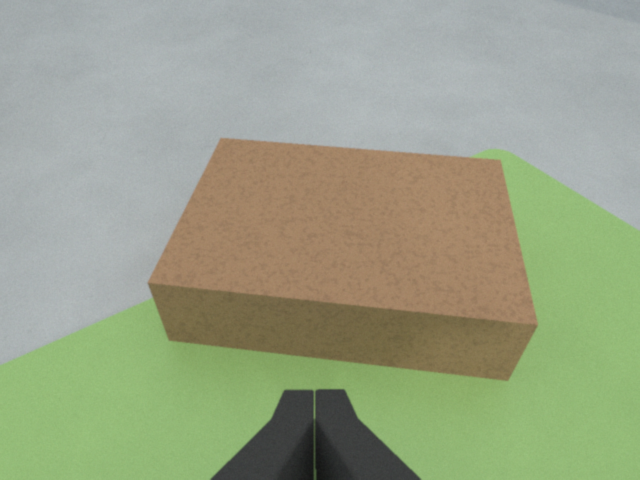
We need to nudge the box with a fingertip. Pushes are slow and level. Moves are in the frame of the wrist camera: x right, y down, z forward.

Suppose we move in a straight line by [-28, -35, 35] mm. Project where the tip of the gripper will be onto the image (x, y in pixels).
[237, 287]

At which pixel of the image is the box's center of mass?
[346, 243]

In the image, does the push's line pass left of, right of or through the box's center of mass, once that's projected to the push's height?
Left of it

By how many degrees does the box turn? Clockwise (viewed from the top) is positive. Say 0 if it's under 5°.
17
